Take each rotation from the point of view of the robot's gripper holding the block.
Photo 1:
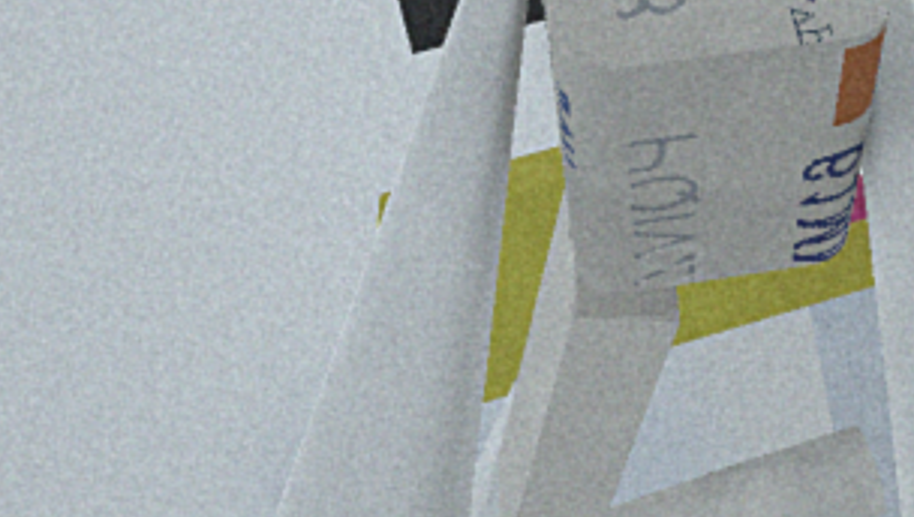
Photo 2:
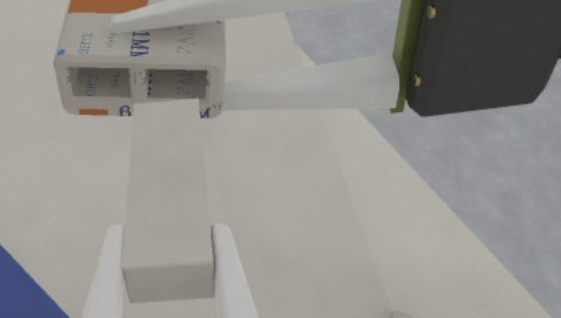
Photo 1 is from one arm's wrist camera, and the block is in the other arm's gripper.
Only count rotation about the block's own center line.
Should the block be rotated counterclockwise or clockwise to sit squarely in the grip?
clockwise
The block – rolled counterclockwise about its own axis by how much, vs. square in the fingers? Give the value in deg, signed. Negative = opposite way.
5
